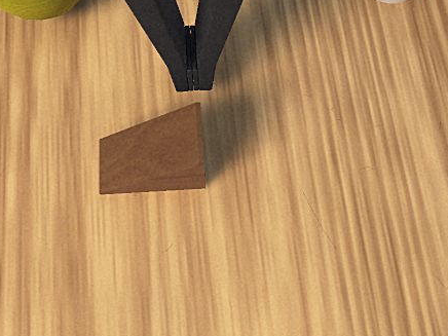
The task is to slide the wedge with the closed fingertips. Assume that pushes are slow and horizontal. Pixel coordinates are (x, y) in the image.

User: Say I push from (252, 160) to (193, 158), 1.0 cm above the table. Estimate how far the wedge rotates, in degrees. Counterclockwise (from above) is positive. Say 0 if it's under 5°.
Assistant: 0
